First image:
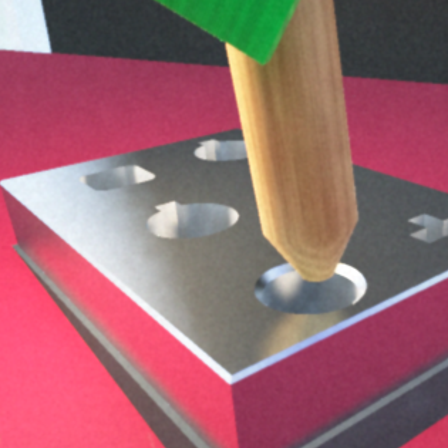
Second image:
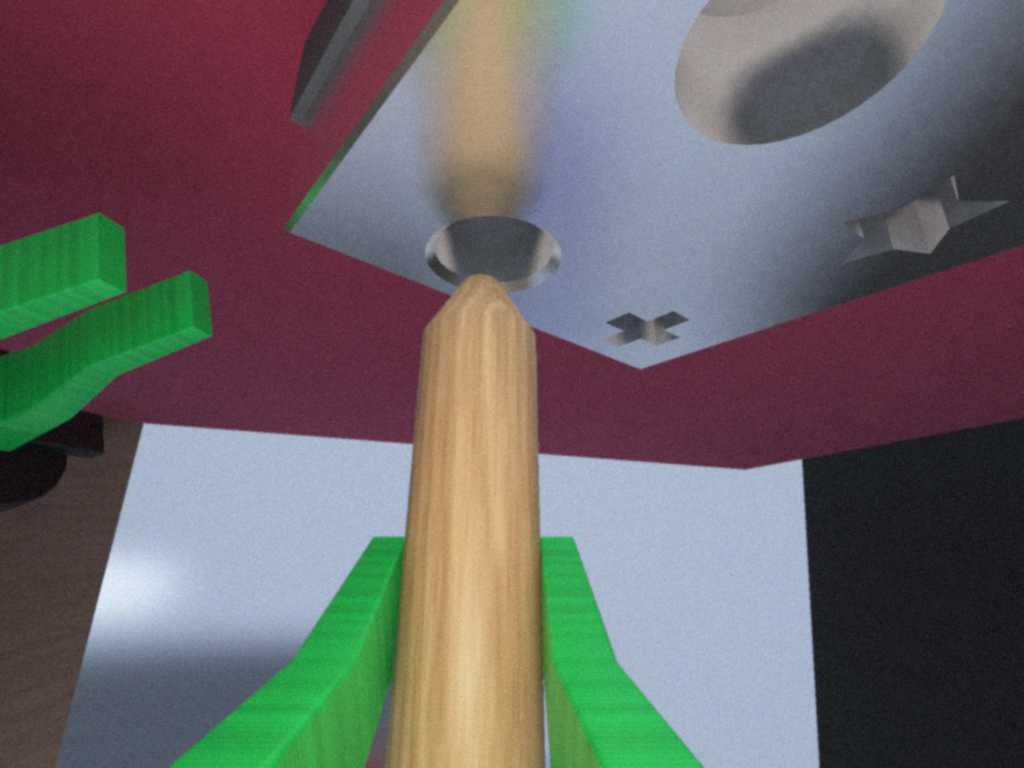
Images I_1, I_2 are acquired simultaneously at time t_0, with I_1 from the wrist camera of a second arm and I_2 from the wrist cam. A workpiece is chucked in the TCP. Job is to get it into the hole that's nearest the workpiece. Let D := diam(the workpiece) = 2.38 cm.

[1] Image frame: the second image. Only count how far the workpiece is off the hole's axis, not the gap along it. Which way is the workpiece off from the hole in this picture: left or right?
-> left

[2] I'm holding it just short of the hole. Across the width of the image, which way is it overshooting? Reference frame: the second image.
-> To the left.

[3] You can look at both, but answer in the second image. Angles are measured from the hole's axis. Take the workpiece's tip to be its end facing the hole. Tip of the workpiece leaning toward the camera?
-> No

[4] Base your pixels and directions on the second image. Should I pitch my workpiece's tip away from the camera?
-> No.

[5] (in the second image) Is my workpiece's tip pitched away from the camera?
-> Yes.

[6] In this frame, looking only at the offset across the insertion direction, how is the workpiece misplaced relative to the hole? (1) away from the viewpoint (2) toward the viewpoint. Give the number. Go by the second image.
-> 1

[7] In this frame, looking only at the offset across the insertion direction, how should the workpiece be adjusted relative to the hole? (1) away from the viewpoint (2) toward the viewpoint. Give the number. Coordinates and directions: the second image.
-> 2

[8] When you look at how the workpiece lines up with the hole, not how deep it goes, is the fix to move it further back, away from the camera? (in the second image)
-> No
